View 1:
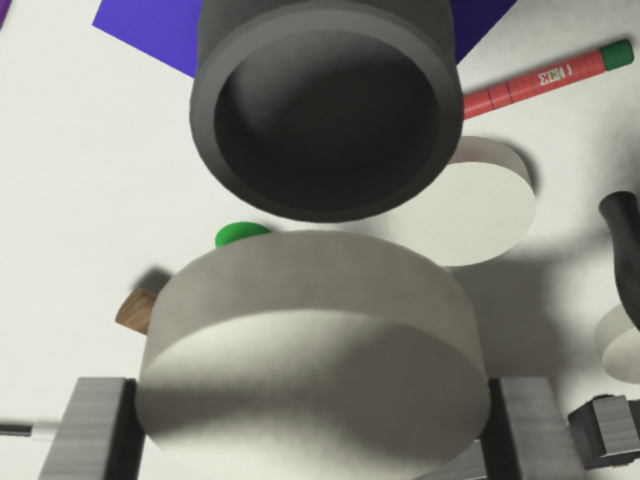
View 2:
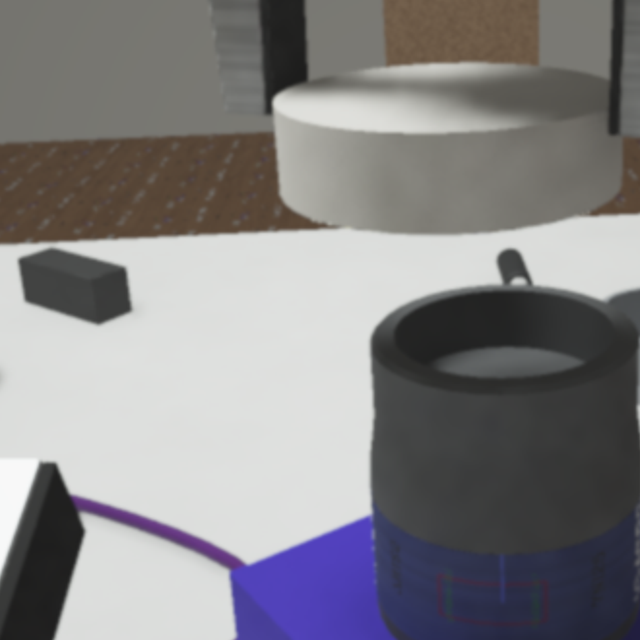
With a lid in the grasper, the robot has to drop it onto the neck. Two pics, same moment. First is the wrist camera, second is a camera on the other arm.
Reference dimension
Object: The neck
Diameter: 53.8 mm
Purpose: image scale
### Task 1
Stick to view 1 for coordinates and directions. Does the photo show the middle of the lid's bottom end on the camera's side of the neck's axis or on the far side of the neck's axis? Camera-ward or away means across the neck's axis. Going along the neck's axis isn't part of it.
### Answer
far side
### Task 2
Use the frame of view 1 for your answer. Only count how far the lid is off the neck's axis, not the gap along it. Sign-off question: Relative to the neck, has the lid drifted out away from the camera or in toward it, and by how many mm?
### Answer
Out away from the camera, 20 mm
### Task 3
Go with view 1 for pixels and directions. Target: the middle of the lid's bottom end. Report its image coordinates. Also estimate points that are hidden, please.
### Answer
[313, 340]
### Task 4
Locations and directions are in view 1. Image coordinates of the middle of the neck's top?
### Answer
[326, 130]
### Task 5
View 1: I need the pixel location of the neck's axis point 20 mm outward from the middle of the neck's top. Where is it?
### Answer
[327, 200]
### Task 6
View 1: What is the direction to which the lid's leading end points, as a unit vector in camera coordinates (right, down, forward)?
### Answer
[0.00, -0.73, 0.69]
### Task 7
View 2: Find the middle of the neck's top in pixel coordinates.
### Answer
[503, 329]
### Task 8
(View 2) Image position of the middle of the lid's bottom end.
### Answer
[451, 183]
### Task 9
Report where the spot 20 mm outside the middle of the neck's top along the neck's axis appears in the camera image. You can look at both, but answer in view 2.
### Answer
[502, 234]
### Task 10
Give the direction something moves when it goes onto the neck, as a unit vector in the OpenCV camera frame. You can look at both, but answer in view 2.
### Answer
[0.02, 0.94, 0.33]
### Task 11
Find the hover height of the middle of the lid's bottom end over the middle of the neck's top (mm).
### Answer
36
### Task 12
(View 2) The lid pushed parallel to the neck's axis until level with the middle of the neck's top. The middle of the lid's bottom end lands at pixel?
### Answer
[457, 369]
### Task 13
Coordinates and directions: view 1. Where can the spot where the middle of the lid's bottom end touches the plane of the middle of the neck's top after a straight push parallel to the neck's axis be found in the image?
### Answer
[313, 205]
